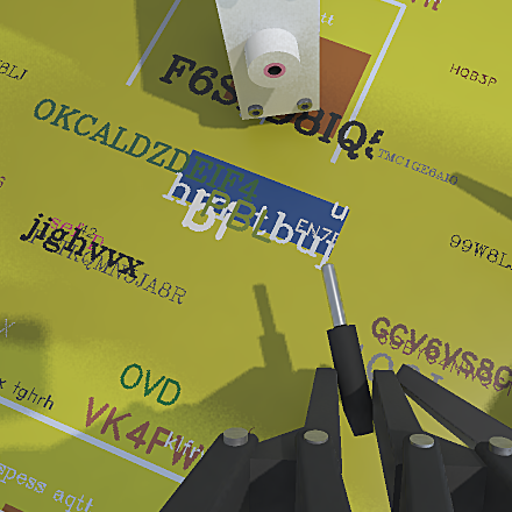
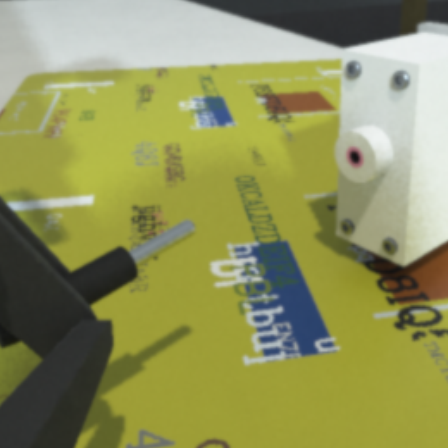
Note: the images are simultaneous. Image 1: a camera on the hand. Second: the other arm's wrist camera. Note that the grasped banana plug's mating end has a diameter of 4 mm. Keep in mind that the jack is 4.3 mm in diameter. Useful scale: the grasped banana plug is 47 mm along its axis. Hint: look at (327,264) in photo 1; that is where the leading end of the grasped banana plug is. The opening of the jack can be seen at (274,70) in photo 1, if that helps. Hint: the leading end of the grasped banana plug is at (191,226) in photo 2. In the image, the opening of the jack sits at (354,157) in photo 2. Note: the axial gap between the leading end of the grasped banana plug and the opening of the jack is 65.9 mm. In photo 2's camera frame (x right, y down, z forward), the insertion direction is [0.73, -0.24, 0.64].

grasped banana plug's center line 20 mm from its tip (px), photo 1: (342,335)
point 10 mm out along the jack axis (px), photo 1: (279,98)
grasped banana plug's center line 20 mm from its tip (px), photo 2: (119,267)
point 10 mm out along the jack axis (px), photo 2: (333,165)
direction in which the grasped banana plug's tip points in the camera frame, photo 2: [0.69, -0.35, 0.64]
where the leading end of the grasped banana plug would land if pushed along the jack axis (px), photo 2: (370,156)
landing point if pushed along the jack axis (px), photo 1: (293,63)

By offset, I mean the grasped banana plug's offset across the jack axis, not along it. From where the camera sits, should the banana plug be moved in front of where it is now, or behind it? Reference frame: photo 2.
behind

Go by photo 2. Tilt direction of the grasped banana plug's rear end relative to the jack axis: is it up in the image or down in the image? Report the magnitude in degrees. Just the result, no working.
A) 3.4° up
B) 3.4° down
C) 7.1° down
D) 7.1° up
C

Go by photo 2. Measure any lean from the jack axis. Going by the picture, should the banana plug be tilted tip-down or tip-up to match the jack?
tip-down

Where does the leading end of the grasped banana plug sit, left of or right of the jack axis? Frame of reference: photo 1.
right

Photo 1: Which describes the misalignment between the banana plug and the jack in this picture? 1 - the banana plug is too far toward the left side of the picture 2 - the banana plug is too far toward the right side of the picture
2

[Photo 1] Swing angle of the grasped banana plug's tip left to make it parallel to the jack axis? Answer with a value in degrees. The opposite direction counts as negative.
-2.7
